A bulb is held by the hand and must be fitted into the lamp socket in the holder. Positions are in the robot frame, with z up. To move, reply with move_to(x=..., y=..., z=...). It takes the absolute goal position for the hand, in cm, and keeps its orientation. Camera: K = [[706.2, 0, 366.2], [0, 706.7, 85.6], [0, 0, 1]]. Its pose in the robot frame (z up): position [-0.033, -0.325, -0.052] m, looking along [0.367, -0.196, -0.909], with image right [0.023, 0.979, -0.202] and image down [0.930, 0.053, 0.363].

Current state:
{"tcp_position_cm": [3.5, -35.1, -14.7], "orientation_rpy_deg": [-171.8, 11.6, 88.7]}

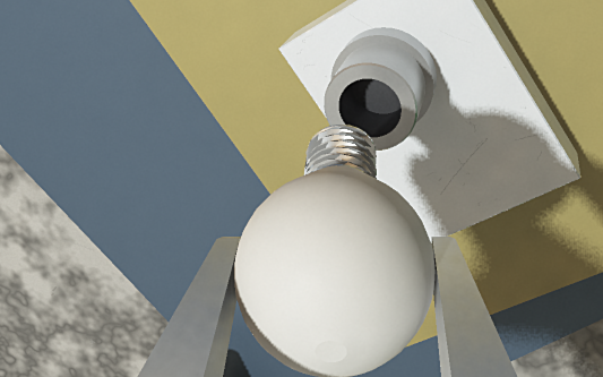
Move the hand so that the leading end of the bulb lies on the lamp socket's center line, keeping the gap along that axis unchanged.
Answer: move_to(x=3.6, y=-35.0, z=-14.7)
